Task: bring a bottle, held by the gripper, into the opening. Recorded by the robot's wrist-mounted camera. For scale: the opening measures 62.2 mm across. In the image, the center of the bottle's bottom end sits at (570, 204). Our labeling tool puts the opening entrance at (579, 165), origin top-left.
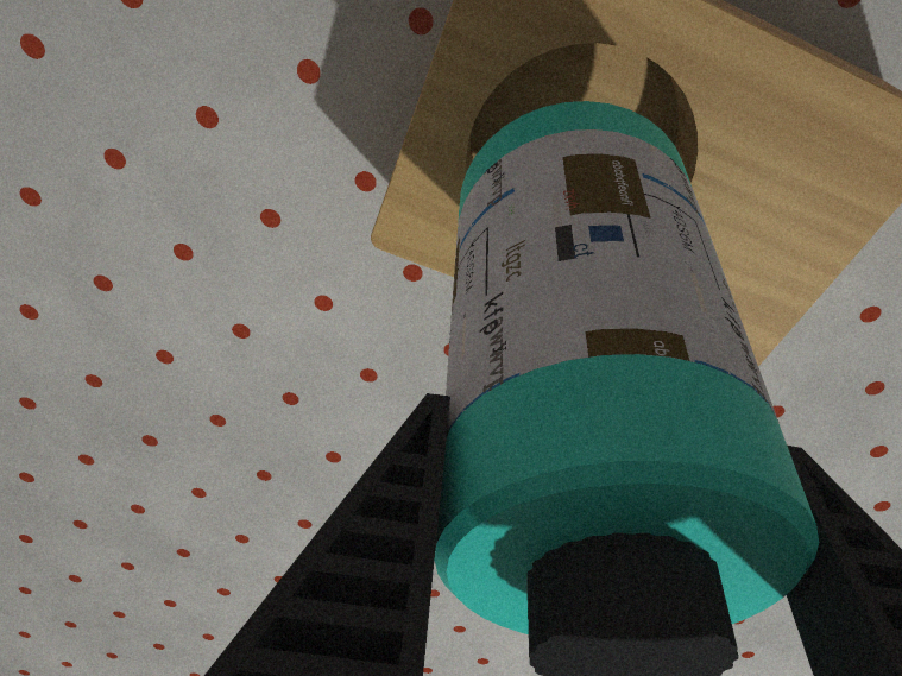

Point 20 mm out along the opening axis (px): (587, 196)
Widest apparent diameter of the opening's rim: 237 px
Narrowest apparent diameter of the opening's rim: 215 px
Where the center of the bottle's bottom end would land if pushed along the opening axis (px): (566, 179)
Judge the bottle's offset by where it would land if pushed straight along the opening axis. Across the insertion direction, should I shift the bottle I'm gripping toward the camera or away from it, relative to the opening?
I should shift it toward the camera.
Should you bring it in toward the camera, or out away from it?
In toward the camera
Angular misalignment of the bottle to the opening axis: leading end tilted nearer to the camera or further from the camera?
Nearer
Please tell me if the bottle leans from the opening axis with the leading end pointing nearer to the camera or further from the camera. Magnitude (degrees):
Nearer, 9.0°
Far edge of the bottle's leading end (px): (587, 280)
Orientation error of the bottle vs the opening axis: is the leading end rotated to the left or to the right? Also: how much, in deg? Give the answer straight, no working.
Right, 1.8°
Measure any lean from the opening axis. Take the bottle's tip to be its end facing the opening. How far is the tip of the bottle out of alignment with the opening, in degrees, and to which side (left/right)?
1.8 degrees, right
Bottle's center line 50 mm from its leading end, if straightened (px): (590, 312)
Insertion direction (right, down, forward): [0.05, -0.60, 0.80]
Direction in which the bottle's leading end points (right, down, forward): [0.04, -0.72, 0.69]
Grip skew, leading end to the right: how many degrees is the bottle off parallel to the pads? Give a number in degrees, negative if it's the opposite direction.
-2.2
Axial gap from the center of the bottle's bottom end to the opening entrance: 16 mm
